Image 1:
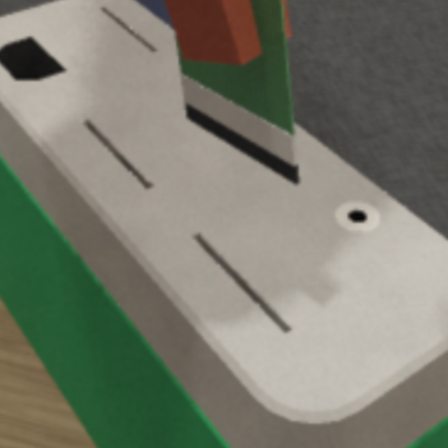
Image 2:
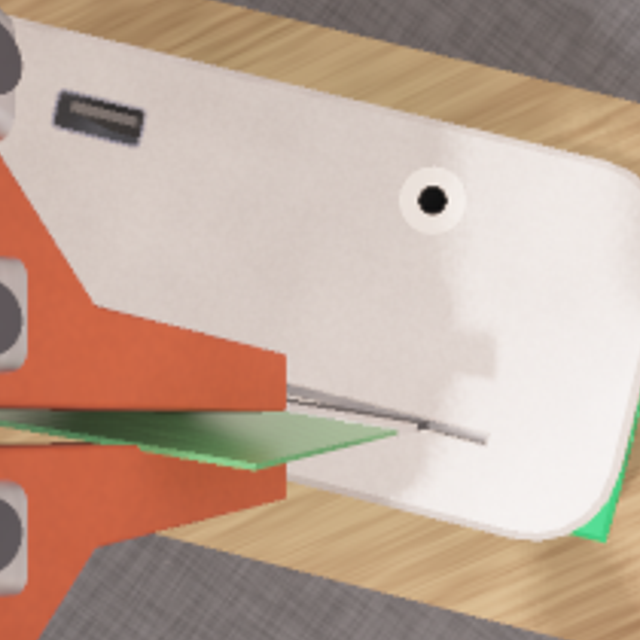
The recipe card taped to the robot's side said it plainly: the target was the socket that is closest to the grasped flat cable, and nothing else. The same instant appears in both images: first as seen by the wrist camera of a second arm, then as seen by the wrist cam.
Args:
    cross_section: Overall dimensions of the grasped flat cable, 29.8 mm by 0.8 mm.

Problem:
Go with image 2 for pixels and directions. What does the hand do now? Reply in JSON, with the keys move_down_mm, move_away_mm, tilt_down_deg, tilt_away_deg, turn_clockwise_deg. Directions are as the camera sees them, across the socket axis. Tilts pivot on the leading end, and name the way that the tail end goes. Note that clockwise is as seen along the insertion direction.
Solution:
{"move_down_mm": 1.3, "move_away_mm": -1.3, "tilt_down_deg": -3, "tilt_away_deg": -6, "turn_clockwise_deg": 5}

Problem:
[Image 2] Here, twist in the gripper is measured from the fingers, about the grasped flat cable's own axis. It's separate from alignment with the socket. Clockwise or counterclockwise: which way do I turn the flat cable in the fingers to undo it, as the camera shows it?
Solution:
counterclockwise

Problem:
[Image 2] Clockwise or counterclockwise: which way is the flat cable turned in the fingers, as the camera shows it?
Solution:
clockwise

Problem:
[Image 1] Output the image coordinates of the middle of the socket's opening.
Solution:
(239, 279)

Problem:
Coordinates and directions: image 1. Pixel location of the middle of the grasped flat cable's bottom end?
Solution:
(239, 149)

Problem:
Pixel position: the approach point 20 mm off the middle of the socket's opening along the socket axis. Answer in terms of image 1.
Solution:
(240, 197)

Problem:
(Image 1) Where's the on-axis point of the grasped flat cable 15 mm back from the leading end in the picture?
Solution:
(231, 77)

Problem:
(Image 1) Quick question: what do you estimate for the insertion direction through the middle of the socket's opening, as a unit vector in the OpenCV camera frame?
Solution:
[-0.02, 0.89, 0.46]

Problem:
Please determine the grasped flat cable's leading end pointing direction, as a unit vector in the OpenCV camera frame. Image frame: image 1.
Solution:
[0.09, 0.89, 0.45]

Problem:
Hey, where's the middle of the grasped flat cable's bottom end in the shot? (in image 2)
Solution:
(299, 403)

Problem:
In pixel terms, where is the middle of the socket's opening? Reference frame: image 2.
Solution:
(381, 413)

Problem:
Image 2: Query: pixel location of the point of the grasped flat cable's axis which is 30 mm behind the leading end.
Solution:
(140, 424)

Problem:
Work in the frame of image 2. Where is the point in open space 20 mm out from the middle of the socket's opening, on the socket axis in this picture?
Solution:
(337, 414)

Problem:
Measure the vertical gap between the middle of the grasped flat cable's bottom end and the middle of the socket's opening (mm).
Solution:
29.5 mm

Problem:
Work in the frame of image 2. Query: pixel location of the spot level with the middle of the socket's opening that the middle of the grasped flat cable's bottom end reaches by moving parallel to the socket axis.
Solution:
(371, 403)

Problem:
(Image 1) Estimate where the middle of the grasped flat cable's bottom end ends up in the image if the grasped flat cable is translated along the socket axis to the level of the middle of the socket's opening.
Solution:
(238, 272)
